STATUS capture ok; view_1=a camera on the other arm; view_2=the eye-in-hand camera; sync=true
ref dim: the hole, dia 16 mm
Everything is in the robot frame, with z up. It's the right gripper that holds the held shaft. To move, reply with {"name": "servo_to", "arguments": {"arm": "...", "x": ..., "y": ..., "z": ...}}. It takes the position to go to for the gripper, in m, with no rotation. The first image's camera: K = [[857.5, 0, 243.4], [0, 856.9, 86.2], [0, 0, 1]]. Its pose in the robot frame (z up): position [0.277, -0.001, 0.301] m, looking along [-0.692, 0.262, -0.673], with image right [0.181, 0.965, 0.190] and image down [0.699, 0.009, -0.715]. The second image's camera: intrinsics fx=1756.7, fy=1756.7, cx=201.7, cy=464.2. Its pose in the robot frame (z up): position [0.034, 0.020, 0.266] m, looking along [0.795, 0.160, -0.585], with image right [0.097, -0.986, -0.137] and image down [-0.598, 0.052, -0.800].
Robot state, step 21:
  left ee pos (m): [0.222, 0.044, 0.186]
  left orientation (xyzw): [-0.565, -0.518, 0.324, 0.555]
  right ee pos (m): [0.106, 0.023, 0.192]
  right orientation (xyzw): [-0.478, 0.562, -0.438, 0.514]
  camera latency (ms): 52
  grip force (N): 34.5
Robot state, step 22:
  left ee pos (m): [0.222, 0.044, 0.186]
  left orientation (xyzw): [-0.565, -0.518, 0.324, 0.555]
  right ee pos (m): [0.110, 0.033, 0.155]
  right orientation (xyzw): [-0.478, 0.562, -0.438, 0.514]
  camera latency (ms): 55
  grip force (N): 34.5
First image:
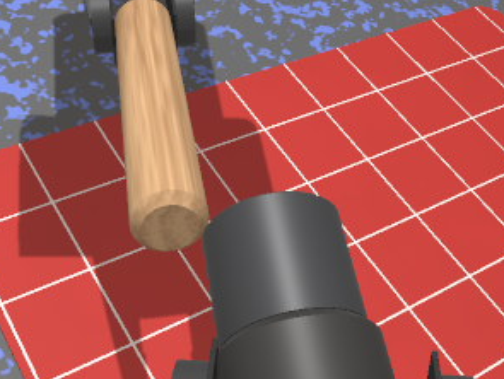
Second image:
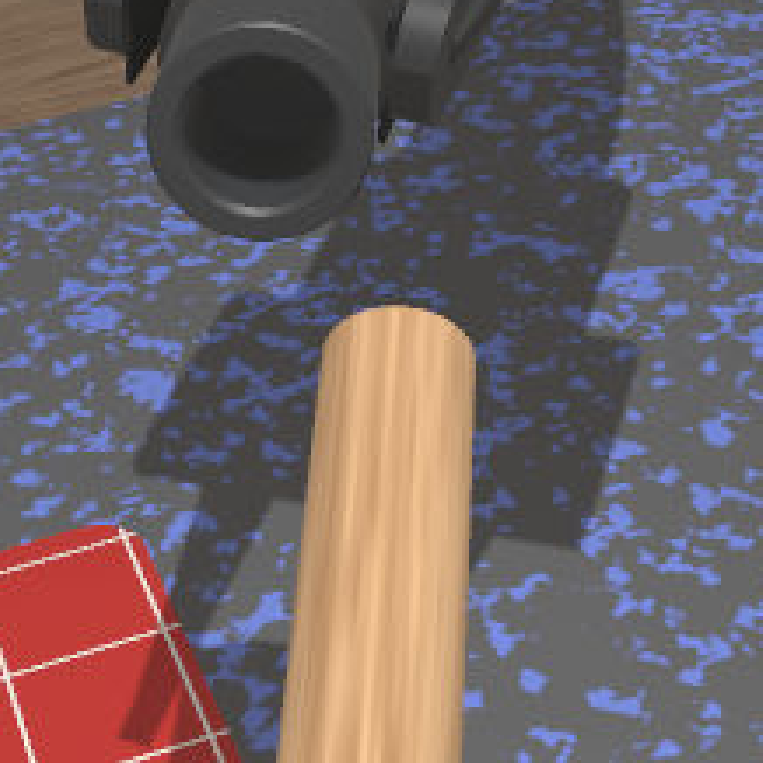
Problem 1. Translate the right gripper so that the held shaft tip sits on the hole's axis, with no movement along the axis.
{"name": "servo_to", "arguments": {"arm": "right", "x": 0.112, "y": 0.046, "z": 0.173}}
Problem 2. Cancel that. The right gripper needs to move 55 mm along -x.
{"name": "servo_to", "arguments": {"arm": "right", "x": 0.055, "y": 0.033, "z": 0.155}}
